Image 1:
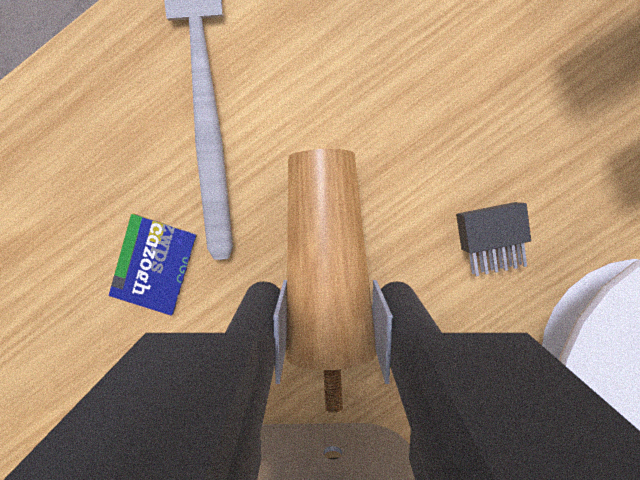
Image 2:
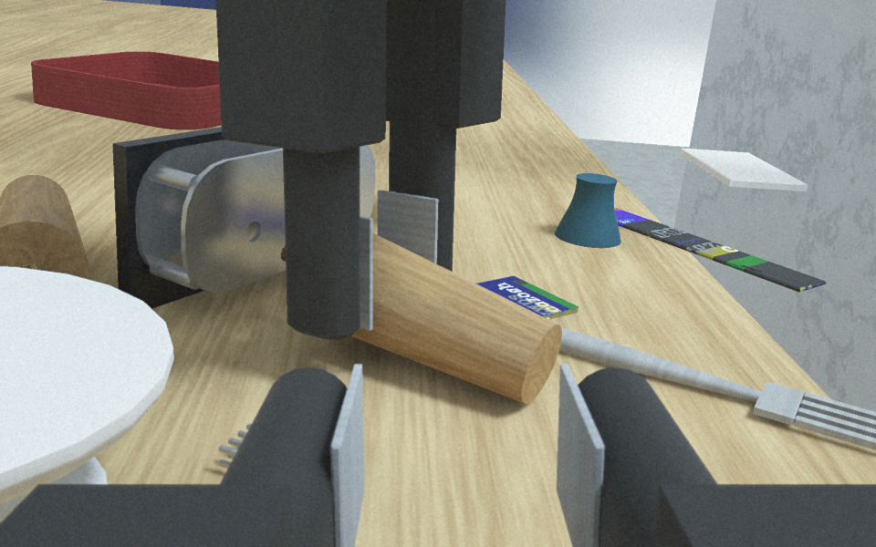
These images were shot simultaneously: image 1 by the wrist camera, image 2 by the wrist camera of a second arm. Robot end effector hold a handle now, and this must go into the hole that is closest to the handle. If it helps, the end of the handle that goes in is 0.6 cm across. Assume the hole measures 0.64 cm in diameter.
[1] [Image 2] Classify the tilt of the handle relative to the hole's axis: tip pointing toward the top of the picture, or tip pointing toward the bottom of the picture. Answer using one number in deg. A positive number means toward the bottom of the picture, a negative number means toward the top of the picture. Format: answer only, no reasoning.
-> -5
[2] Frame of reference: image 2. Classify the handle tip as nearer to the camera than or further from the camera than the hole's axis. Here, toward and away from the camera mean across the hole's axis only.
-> further
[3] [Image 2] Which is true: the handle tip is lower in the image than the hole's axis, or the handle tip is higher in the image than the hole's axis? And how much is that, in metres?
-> 0.0026 m lower
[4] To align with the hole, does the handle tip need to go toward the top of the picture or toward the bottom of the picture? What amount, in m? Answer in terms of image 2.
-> 0.0026 m up
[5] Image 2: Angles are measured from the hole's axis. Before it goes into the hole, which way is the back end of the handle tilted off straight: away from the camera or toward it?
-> The back end is tilted 5° away from the camera.
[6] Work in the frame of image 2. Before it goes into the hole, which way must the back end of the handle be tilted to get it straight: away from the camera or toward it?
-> The back end must be tilted 5° toward the camera.
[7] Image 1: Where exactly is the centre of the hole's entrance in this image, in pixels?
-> (333, 452)
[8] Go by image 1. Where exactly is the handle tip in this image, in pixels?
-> (334, 409)
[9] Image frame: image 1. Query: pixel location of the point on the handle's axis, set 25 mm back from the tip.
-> (330, 334)
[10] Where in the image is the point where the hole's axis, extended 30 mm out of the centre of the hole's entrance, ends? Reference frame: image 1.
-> (332, 366)
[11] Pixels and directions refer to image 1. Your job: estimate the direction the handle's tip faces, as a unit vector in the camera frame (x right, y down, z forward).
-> [0.05, 1.00, 0.02]
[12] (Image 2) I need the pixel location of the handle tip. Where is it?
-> (286, 251)
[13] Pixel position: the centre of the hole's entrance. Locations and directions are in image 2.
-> (253, 231)
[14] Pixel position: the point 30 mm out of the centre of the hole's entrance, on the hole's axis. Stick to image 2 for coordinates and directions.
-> (331, 256)
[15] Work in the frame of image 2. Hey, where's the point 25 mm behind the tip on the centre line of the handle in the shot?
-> (355, 281)
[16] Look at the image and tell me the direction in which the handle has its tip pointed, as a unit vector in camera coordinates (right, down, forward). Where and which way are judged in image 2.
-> [-0.84, -0.35, 0.41]
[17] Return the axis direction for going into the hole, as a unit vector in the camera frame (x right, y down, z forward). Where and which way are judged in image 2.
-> [-0.84, -0.25, 0.48]
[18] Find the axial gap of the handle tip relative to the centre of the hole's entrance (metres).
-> 0.0136
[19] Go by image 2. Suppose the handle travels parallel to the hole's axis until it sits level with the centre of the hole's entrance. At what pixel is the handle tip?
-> (252, 240)
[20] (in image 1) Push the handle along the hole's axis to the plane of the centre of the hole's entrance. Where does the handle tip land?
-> (334, 447)
